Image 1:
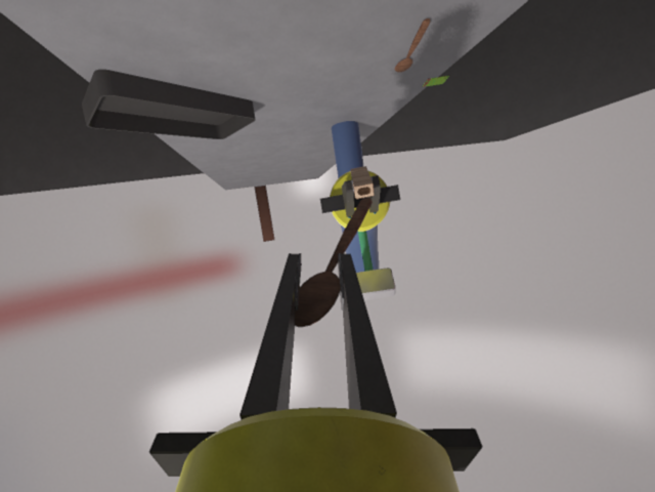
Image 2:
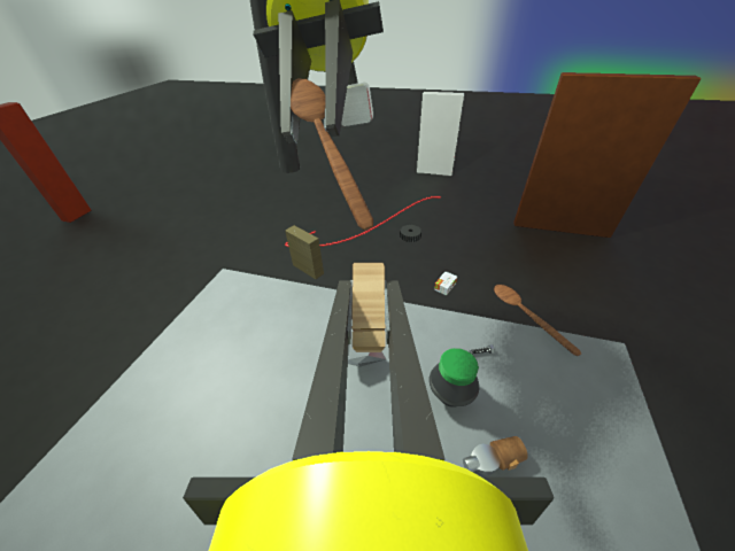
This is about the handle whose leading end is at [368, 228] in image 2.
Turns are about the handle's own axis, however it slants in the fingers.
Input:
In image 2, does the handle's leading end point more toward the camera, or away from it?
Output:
Toward

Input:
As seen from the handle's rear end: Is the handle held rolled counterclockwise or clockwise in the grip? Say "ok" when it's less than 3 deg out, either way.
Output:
Counterclockwise
